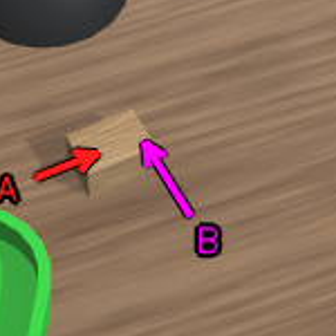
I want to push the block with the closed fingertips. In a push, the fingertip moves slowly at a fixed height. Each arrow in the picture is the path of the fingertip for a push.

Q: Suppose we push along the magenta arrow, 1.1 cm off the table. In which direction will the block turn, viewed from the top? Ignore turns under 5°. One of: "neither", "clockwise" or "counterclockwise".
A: counterclockwise
